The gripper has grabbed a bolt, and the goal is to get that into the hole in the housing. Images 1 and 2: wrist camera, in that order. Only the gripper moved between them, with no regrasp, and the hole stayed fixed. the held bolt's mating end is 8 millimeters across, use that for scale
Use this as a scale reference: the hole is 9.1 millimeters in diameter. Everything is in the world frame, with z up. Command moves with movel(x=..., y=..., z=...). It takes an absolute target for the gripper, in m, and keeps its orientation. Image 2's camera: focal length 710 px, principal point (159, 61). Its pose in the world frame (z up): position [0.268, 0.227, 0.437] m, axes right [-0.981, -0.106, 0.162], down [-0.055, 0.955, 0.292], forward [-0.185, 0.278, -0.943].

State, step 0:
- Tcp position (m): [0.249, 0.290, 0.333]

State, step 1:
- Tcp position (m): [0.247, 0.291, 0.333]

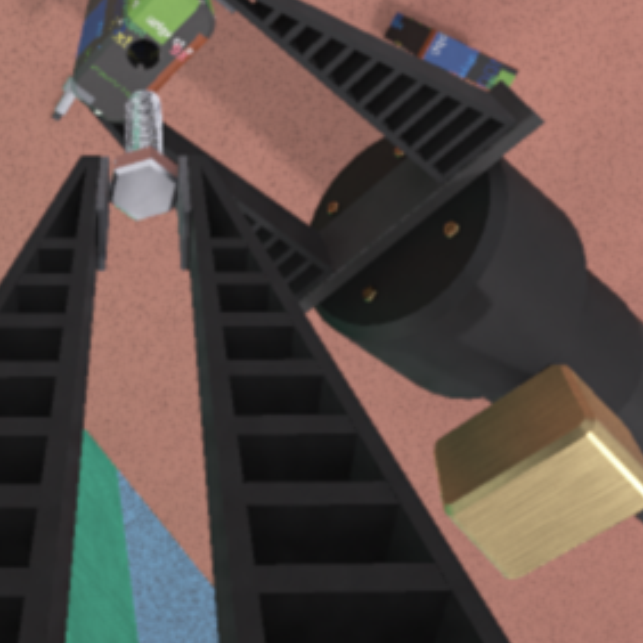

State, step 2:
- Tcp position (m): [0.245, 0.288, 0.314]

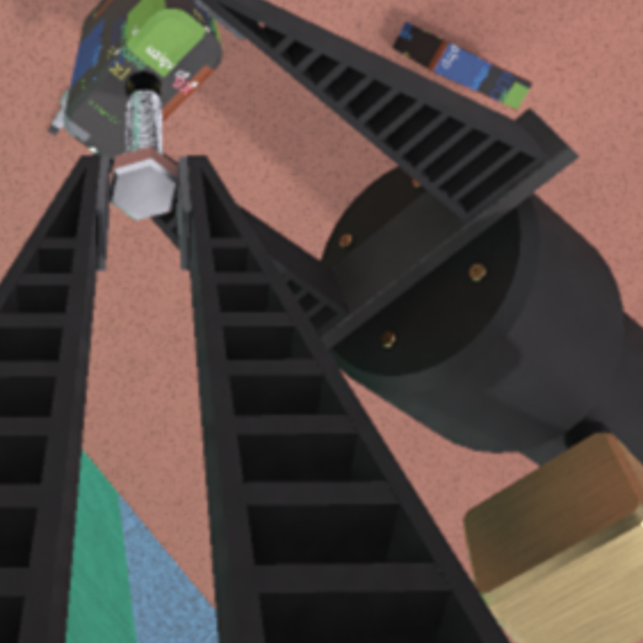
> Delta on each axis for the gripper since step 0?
[-0.004, -0.002, -0.019]
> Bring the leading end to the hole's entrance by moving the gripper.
movel(x=0.244, y=0.287, z=0.306)
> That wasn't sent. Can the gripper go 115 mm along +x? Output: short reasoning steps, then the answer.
Now at [0.245, 0.288, 0.314]
Move by [0.115, 0.000, 0.000]
x: 0.245 + 0.115 = 0.360
y: 0.288 + 0.000 = 0.288
z: 0.314 + 0.000 = 0.314
Answer: movel(x=0.360, y=0.288, z=0.314)
